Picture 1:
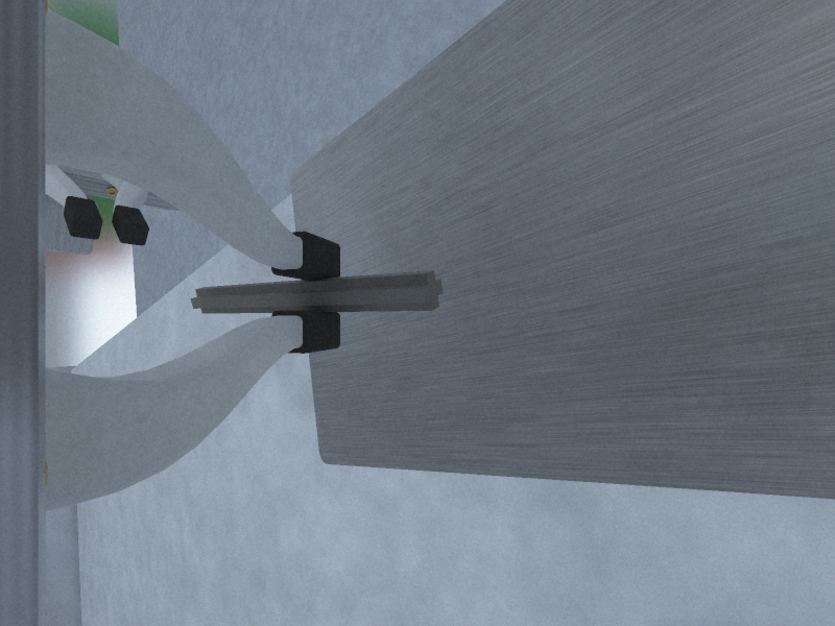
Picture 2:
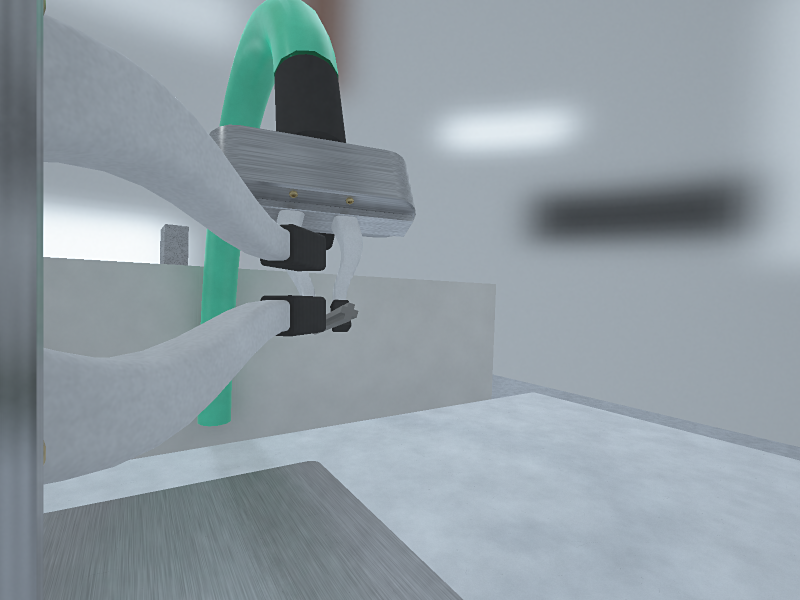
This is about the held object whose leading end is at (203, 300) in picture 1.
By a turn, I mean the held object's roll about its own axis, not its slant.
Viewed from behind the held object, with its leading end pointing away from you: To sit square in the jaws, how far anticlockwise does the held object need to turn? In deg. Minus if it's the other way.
-17.3
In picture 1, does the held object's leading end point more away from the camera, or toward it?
Away
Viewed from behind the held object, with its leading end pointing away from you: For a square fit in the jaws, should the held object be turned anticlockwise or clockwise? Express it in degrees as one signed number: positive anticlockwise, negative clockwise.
-17.3
